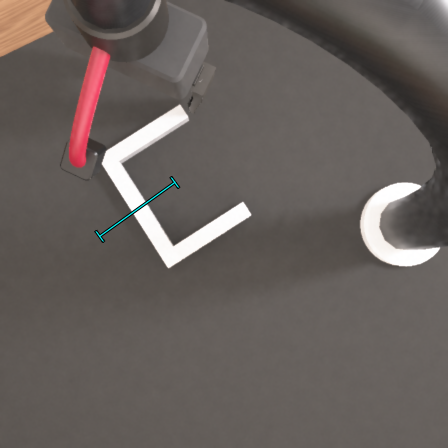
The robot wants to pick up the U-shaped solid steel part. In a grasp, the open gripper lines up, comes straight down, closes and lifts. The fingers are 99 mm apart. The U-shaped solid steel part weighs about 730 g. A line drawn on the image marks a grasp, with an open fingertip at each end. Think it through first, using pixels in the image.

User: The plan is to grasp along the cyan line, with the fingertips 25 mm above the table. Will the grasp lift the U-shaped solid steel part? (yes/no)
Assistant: Open fingertips: (99, 236) and (174, 182)
Way in: clear.
Between the pads: nothing. They close 8 mm short of it.
Answer: no
